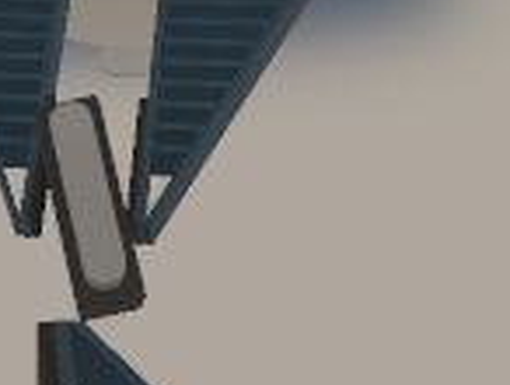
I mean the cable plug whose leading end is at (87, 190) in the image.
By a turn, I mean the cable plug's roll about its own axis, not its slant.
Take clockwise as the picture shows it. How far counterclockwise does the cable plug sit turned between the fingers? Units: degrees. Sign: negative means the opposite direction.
18
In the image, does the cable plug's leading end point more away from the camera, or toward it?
toward
